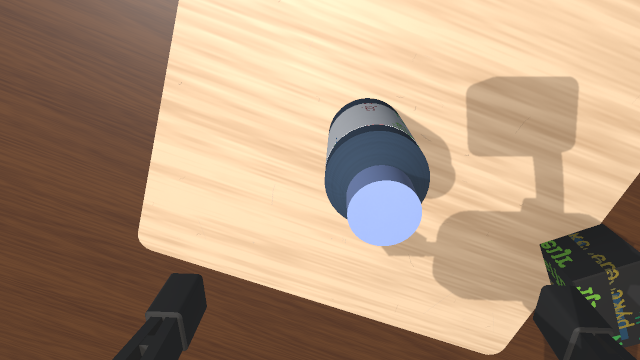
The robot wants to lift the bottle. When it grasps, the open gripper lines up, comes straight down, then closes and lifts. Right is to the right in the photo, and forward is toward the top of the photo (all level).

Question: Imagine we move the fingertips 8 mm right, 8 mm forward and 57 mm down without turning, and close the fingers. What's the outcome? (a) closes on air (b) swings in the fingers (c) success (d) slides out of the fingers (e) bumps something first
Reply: c

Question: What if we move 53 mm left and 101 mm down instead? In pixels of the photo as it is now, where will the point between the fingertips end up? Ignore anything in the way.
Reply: (258, 168)

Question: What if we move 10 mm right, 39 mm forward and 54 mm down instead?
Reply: (388, 124)

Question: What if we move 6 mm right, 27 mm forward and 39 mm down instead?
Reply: (381, 165)

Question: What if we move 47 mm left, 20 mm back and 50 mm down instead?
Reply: (251, 252)
